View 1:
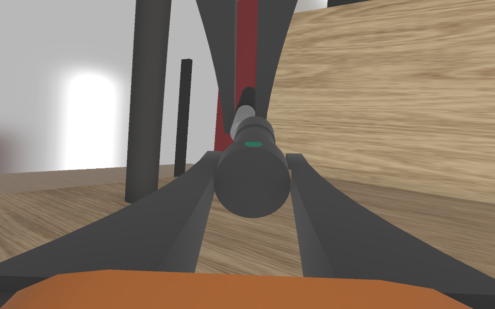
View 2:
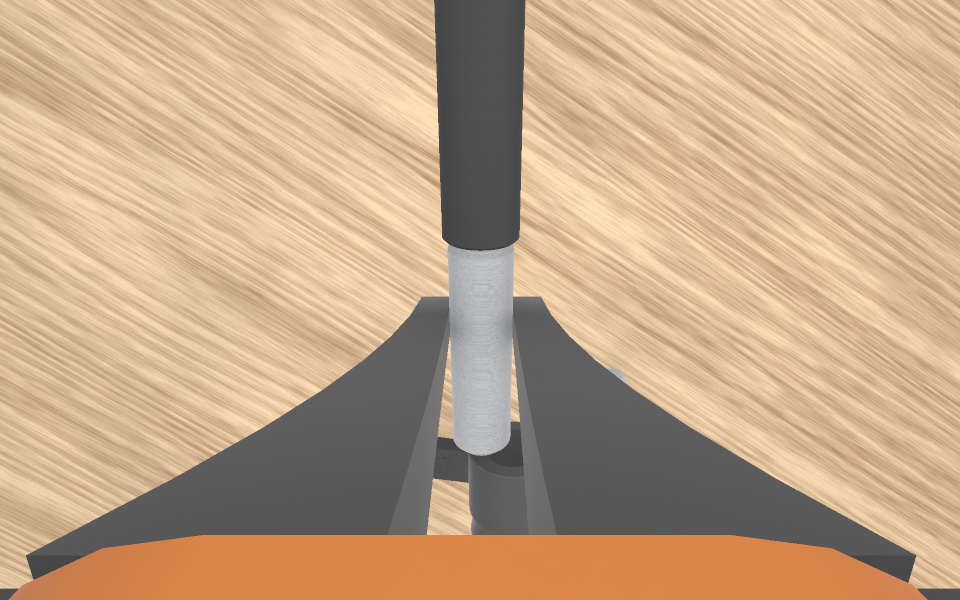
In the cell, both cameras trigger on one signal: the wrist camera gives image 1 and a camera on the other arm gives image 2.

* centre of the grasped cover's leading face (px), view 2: (512, 447)
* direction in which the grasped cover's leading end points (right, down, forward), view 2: [0.00, -0.91, -0.41]
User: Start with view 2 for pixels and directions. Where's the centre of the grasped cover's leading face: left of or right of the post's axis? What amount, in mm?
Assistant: right, 7.3 mm
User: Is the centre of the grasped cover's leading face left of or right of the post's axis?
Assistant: right
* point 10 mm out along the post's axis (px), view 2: (481, 475)
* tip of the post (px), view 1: (242, 134)
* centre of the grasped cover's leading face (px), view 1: (255, 134)
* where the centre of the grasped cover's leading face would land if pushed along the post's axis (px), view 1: (255, 134)
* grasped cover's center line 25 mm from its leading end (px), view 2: (510, 525)
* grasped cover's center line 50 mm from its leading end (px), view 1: (253, 169)
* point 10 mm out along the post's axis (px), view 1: (240, 139)
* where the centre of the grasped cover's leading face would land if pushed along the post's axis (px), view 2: (512, 443)
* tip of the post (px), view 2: (481, 442)
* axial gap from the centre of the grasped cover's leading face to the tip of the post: 1.3 mm
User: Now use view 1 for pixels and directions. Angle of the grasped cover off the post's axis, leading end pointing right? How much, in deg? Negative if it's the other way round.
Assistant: 0
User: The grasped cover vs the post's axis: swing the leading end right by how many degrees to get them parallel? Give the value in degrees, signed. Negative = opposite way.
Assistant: 0
